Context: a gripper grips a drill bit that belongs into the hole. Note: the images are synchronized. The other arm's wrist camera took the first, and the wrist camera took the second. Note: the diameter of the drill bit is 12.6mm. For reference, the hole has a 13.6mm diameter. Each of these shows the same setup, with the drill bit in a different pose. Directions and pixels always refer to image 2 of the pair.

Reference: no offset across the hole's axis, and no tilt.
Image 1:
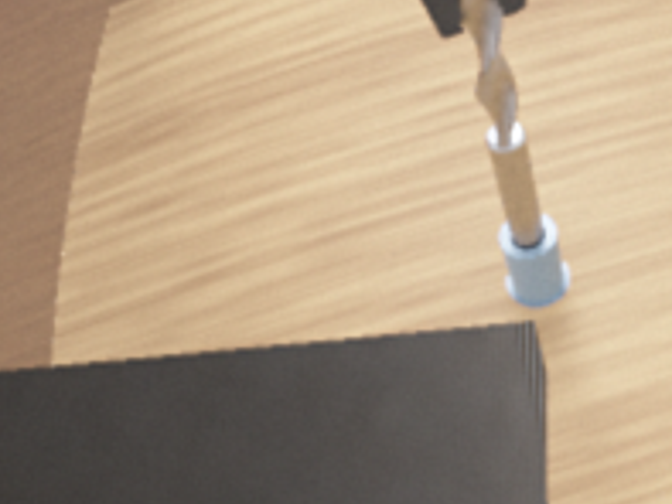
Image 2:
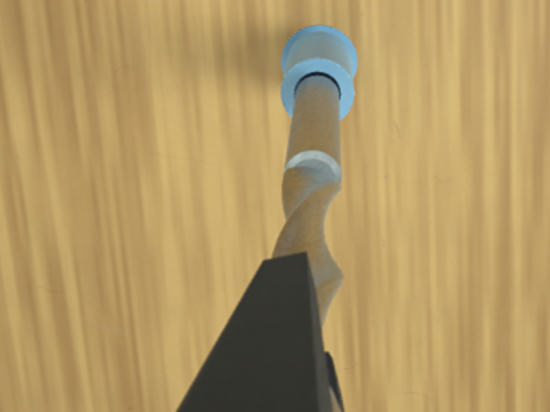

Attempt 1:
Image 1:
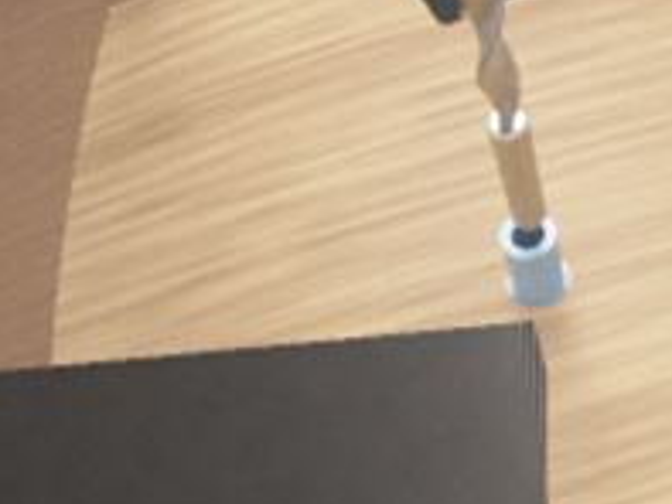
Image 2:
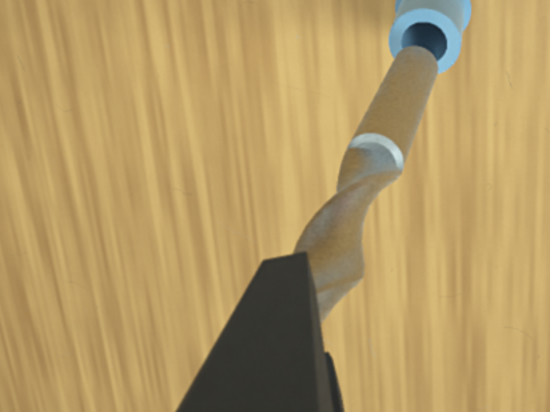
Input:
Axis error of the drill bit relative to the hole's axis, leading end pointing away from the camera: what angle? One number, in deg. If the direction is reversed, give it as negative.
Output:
0.0
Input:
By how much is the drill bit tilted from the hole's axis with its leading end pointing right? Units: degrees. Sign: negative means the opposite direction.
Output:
4.0
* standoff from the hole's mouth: 11.6 mm

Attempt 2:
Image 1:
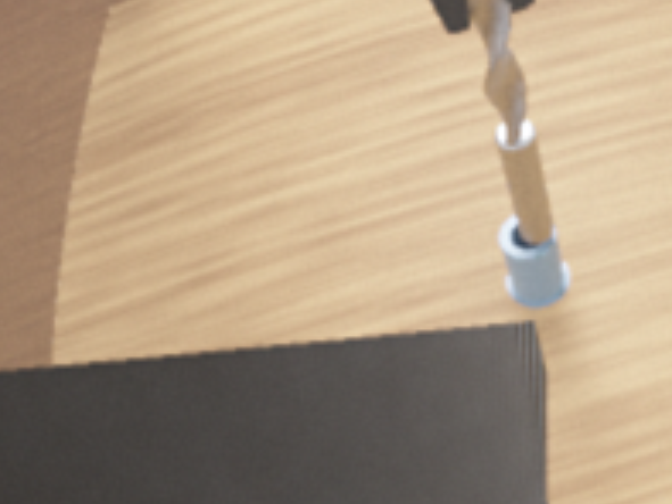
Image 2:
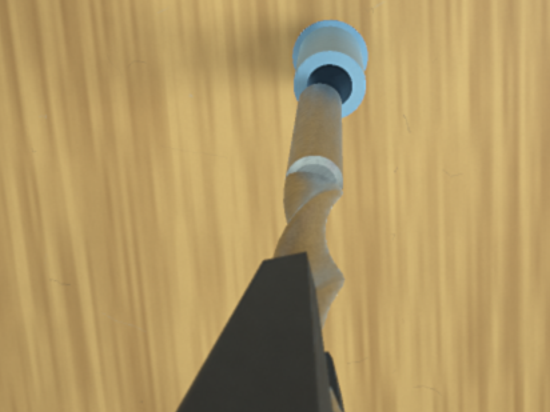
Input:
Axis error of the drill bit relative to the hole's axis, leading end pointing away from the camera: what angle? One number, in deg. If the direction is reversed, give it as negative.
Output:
0.8
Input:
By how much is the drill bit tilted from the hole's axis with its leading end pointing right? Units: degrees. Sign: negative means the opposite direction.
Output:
0.3
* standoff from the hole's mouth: 4.3 mm

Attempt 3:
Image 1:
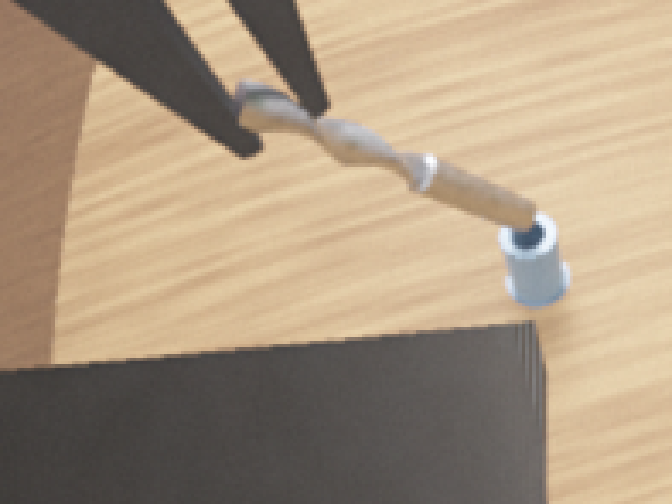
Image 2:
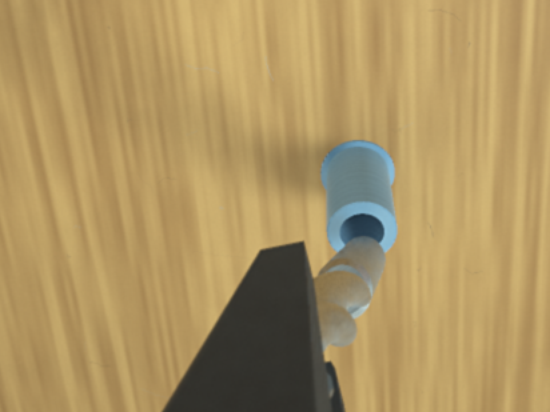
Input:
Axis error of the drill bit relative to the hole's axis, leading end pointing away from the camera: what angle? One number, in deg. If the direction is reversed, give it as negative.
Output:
33.9
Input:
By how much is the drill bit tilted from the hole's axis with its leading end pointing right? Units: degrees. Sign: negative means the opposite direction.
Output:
5.3
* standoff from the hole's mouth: 11.1 mm

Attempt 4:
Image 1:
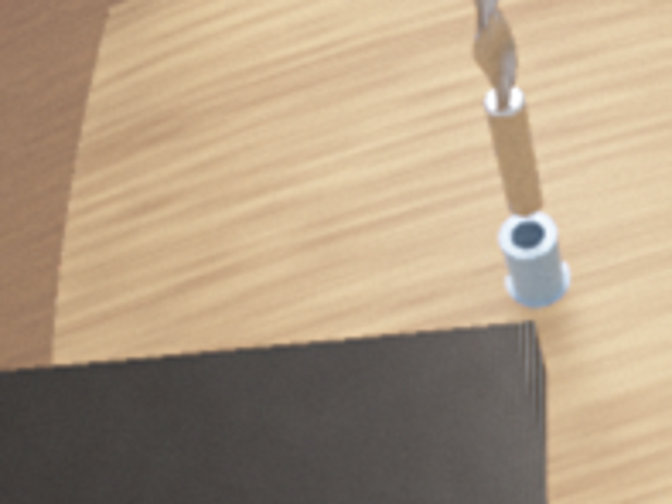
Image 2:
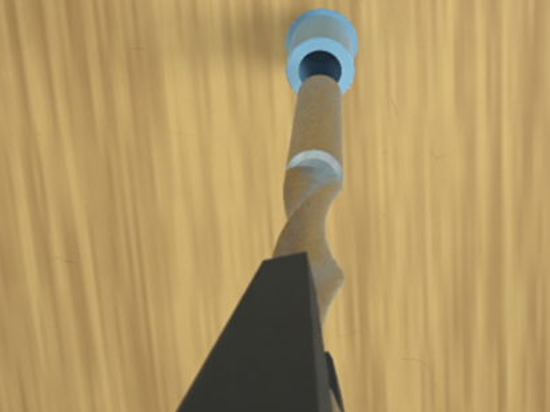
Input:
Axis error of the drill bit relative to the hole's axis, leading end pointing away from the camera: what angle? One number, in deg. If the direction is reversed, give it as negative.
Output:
-0.1
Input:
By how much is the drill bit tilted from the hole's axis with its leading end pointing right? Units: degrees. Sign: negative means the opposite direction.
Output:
0.4
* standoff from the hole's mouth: 16.4 mm

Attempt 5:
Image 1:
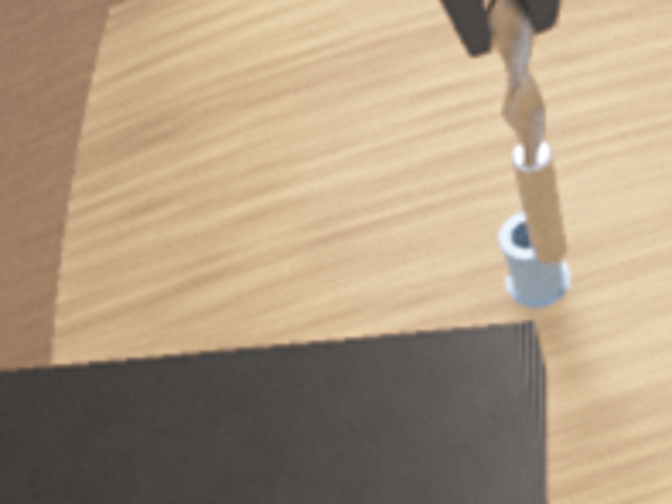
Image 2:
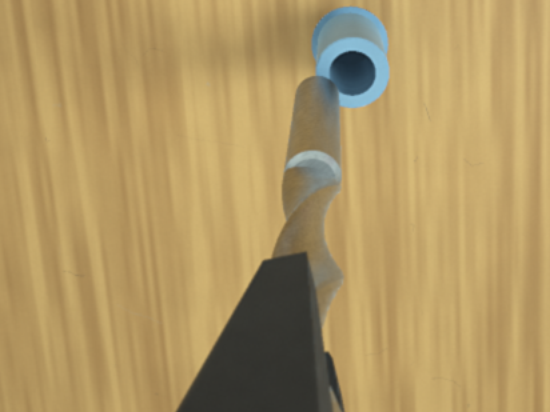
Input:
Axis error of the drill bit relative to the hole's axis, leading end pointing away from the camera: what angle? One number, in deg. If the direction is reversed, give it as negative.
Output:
0.0
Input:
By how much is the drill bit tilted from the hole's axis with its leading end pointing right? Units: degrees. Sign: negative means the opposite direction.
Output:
0.0
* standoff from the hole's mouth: 0.7 mm
